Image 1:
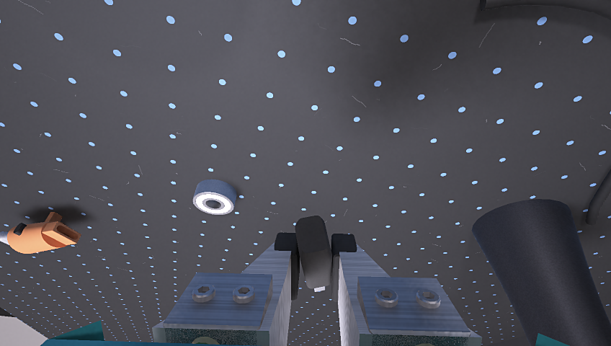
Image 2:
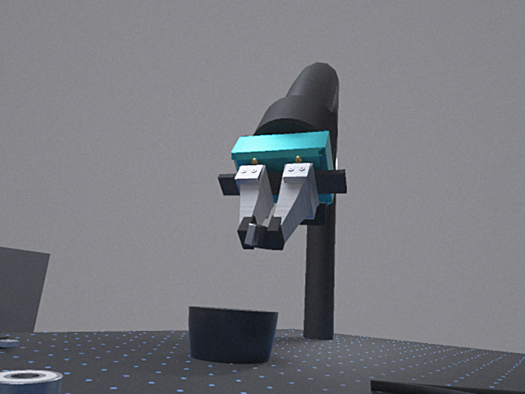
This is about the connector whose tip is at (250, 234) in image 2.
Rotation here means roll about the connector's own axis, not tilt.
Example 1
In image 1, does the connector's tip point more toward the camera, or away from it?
away
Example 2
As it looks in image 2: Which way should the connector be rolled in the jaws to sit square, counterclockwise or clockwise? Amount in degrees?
counterclockwise, 12°
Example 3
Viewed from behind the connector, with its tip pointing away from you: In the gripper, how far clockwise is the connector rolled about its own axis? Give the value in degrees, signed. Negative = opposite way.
-12
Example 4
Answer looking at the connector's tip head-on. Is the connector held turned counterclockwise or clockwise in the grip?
clockwise
